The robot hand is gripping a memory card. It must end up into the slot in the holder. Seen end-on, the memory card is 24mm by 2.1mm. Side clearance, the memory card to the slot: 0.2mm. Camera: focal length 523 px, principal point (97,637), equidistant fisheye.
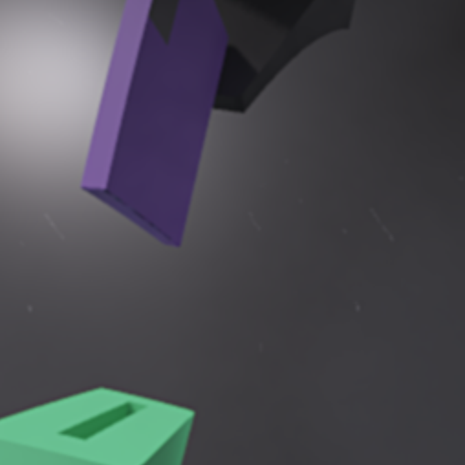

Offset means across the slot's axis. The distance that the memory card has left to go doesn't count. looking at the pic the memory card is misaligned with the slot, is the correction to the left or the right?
to the right

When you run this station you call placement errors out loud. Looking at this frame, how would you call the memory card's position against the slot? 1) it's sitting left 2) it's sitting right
1

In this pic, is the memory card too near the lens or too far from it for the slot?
Too far
